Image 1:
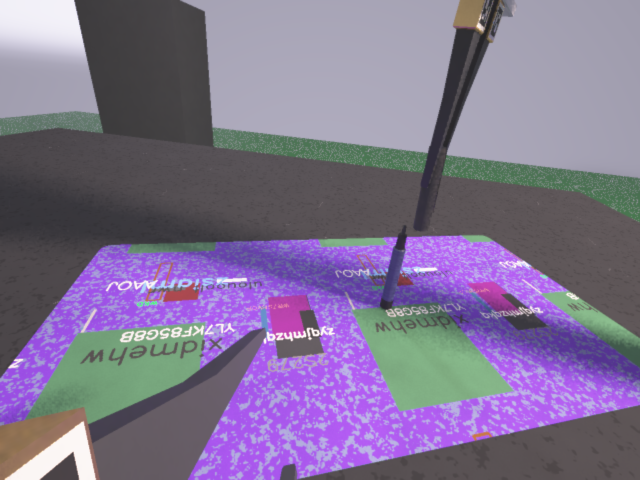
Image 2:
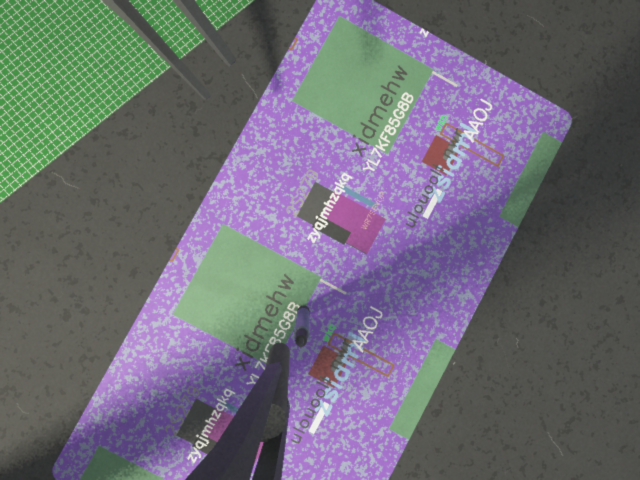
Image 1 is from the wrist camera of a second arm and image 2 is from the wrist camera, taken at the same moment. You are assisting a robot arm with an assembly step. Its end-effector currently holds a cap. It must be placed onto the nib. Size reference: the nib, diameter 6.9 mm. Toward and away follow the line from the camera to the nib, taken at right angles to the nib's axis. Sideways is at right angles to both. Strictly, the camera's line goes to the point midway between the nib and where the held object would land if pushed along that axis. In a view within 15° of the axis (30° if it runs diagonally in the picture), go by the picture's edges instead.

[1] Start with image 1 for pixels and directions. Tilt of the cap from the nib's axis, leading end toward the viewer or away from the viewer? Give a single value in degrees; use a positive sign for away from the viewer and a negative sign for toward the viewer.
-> -1
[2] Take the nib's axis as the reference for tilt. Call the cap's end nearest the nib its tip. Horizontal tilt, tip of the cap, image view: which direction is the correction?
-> Left
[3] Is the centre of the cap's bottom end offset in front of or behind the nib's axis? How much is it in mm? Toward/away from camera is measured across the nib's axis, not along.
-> In front, 2 mm
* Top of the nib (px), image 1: (405, 225)
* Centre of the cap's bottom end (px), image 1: (420, 228)
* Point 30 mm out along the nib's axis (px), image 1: (414, 184)
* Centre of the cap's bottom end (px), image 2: (279, 352)
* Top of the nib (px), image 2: (300, 345)
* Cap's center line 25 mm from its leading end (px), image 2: (276, 375)
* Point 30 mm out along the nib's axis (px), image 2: (298, 373)
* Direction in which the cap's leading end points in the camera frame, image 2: [-0.09, 0.03, 1.00]
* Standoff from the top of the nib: 1 mm
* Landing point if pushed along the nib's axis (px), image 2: (279, 351)
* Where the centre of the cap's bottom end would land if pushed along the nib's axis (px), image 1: (420, 230)
